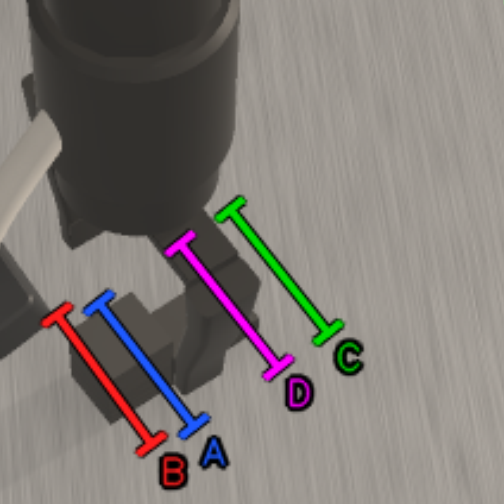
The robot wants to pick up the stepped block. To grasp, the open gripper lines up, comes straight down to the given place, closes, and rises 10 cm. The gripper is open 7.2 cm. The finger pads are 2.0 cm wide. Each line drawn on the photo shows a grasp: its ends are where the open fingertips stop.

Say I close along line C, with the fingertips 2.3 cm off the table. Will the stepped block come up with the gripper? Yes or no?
No
